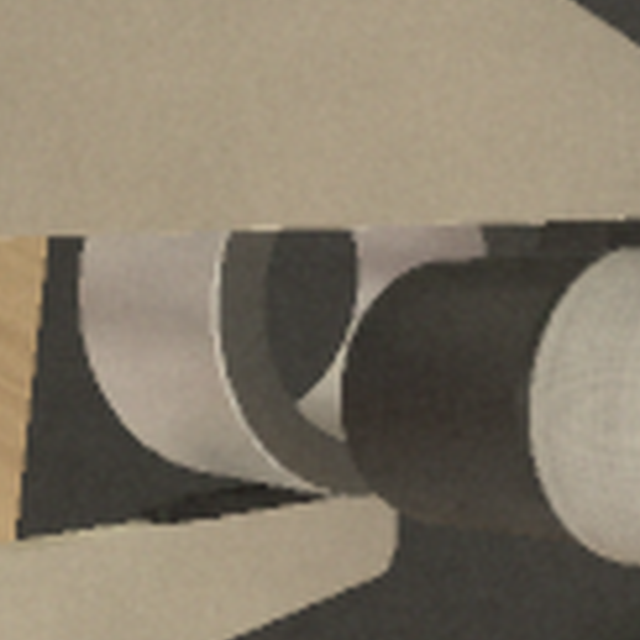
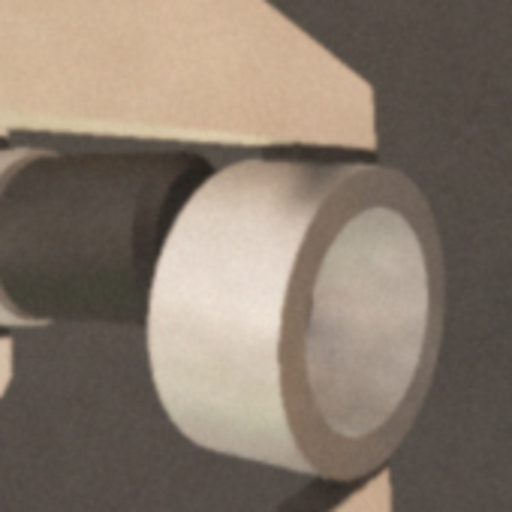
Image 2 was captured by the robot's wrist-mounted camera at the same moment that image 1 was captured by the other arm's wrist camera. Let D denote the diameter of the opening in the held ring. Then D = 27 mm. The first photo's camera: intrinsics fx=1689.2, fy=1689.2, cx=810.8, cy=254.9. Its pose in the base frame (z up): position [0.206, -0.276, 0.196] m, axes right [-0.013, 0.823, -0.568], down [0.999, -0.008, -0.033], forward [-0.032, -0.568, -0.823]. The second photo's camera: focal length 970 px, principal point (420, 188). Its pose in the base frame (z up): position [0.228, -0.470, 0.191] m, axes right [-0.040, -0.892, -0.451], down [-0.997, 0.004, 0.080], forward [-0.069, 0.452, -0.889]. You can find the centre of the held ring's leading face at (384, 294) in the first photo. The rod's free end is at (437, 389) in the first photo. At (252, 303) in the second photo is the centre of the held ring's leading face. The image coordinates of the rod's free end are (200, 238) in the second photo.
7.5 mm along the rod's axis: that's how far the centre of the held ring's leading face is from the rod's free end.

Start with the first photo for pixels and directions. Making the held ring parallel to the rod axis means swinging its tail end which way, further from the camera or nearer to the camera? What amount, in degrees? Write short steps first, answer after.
Leading end at (384, 294)
10 mm back along its center line: (309, 287)
If it were straight, that would be at (320, 294)
The difference has a component of 12.3 px nearer to the camera
At about 9.2 px/mm, that's 12.3 / 9.2 = 1.3 mm
Its tail end leans asin(1.3 / 10) = 7° that way, so its leading end points further from the camera
So: Further, 7°
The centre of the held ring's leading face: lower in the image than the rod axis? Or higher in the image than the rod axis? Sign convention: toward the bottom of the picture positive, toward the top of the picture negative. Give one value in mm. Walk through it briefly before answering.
Leading end at (384, 294), rod at (437, 389)
Gap along the axis ≈ 7.5 mm
Pushed straight on, it lands at (436, 295)
Its miss has a component of 94.1 px toward the top of the picture
Scale that way ≈ 11.4 px/mm
Offset = 94.1 / 11.4 = 8.3 mm
So: -8.3
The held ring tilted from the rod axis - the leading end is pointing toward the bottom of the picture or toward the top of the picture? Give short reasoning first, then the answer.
Leading end at (384, 294)
10 mm back along its center line: (309, 287)
If it were straight, that would be at (320, 294)
The difference has a component of 6.0 px toward the top of the picture
At about 10.62 px/mm, that's 6.0 / 10.62 = 0.6 mm
Its tail end leans asin(0.6 / 10) = 3° that way, so its leading end points toward the bottom of the picture
So: Down
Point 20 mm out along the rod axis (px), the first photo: (306, 380)
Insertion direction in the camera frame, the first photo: [0.77, -0.01, -0.64]
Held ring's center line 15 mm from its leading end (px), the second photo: (351, 318)
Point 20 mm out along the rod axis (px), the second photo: (338, 239)
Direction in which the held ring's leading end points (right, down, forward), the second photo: [-0.87, -0.06, 0.48]
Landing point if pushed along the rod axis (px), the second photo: (202, 301)
